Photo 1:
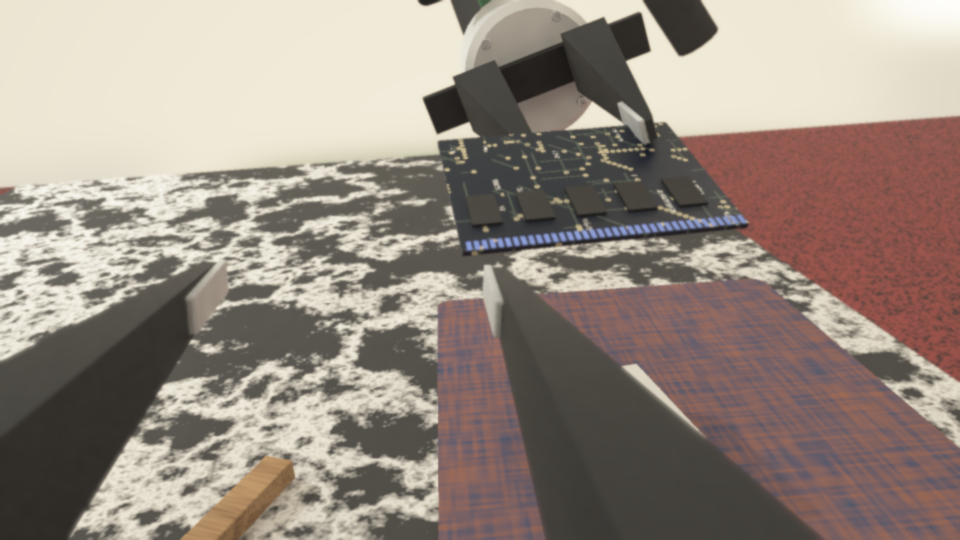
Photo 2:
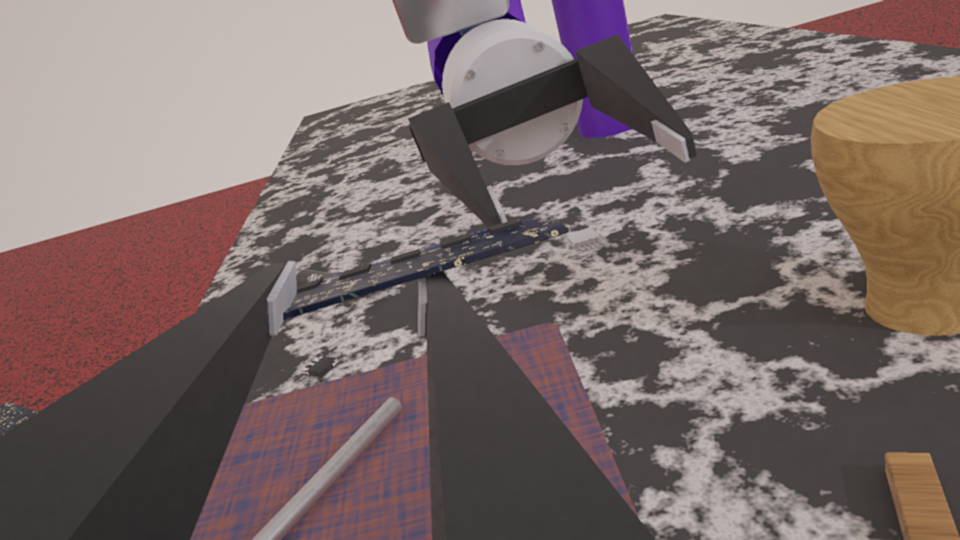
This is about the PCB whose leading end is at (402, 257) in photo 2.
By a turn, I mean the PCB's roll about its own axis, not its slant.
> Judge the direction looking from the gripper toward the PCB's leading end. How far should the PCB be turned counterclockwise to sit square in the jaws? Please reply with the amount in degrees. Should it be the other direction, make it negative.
-18
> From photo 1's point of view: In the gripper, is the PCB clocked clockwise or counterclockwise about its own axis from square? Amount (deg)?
clockwise, 18 degrees
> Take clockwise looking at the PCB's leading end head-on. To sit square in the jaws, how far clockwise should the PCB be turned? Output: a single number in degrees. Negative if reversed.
-18
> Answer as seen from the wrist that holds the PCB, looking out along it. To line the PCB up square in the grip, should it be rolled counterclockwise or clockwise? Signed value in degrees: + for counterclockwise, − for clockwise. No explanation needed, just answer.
-18
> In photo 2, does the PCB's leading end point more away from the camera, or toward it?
away
